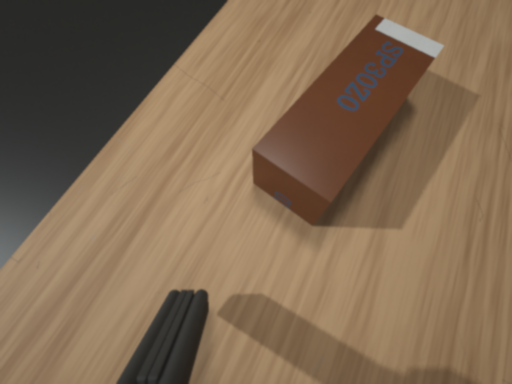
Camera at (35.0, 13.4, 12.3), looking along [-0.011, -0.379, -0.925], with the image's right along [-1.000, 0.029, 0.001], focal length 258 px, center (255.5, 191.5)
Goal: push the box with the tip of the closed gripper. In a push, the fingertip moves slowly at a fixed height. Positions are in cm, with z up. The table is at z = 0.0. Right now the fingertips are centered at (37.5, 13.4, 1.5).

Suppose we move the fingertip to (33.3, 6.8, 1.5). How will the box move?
It slides, and turns clockwise by about 5° (seen from above).
